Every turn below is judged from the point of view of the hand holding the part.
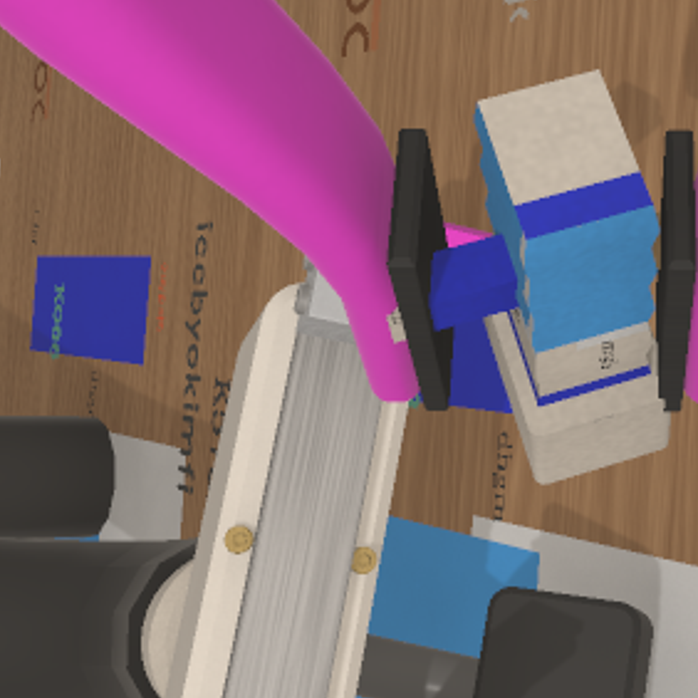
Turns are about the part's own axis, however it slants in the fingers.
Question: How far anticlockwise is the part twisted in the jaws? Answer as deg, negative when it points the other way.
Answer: 18
